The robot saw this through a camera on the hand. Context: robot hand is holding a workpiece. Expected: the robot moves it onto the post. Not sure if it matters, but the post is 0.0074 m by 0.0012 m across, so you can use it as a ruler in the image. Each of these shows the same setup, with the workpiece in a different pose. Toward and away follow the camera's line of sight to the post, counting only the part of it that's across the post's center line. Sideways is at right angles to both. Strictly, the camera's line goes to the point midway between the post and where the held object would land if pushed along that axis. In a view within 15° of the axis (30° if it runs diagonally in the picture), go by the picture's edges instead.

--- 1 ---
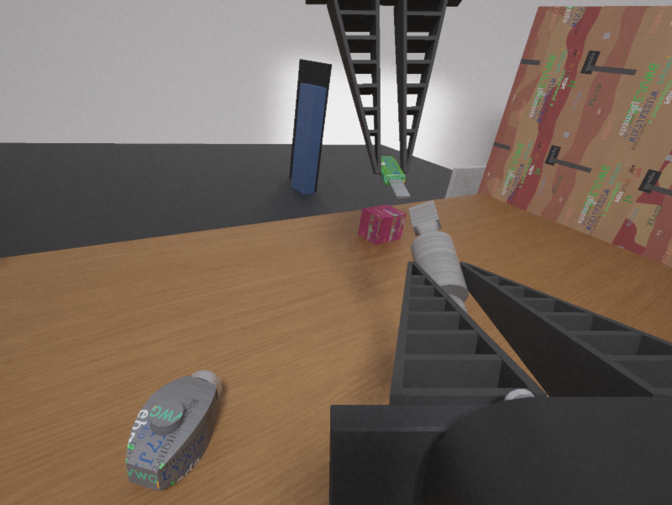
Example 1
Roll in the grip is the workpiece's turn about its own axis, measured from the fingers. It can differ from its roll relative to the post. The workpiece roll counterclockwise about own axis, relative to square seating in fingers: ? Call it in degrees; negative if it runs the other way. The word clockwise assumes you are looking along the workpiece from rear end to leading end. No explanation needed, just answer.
25
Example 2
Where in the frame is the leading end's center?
(422, 208)
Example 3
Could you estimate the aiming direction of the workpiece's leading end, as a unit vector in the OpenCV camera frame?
[-0.01, -0.73, 0.68]

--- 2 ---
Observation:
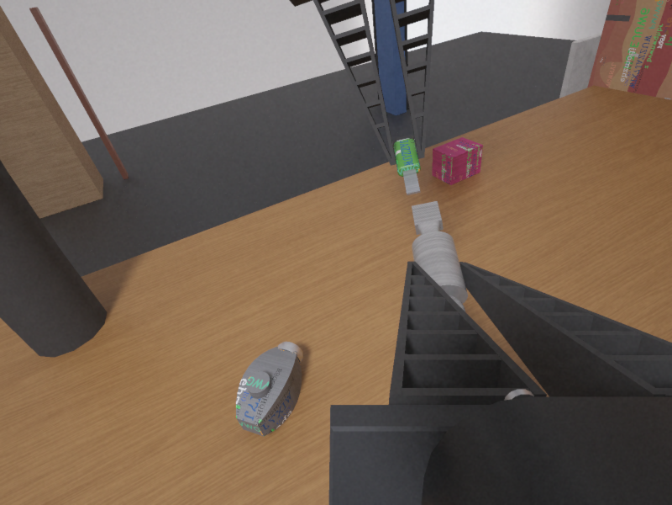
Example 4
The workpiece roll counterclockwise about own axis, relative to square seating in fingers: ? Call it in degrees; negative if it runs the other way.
18
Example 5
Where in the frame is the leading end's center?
(425, 208)
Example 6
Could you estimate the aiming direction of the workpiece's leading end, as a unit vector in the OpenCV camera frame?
[0.02, -0.74, 0.68]

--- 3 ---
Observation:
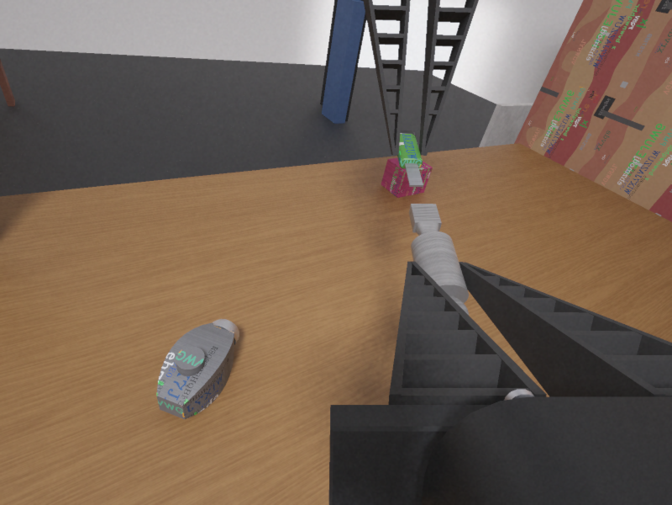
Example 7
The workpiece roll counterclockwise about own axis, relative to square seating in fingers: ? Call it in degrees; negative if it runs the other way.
0
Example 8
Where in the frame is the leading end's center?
(422, 208)
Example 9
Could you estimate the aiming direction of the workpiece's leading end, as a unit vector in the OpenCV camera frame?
[-0.01, -0.73, 0.68]

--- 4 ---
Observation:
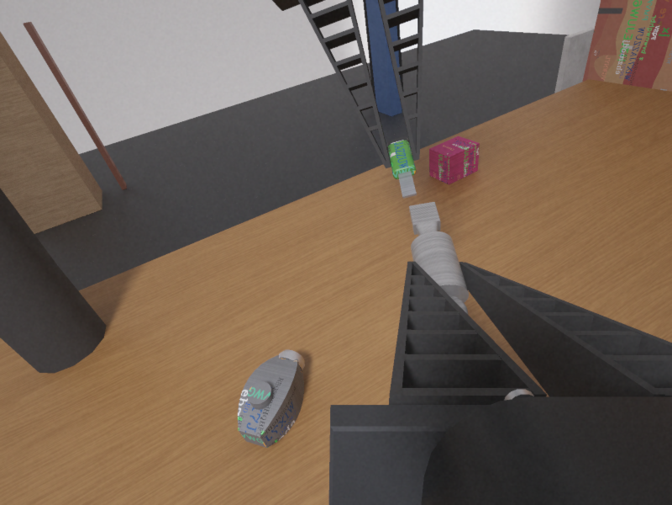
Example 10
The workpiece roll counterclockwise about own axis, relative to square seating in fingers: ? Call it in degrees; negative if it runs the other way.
14
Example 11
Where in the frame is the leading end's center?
(422, 208)
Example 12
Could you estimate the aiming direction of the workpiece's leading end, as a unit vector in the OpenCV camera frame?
[-0.01, -0.73, 0.68]
